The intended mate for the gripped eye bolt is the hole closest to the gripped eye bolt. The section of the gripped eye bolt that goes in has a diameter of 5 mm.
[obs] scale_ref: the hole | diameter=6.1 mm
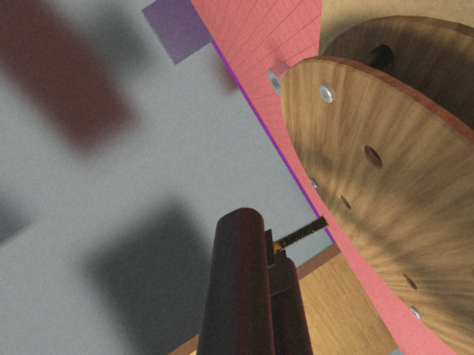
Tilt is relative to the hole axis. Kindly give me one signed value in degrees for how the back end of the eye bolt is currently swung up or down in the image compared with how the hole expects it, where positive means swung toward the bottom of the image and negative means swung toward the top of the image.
-6°
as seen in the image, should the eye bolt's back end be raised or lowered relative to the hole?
it should be lowered.
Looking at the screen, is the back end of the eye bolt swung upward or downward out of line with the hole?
upward
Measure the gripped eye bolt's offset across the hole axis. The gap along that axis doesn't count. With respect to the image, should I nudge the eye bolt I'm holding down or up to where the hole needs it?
up
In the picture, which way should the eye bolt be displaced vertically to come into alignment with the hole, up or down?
Up
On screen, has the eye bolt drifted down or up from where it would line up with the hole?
Down
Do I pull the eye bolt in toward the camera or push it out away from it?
Pull it in toward the camera, 2 mm.
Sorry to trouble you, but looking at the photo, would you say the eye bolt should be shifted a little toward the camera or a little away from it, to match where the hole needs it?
toward
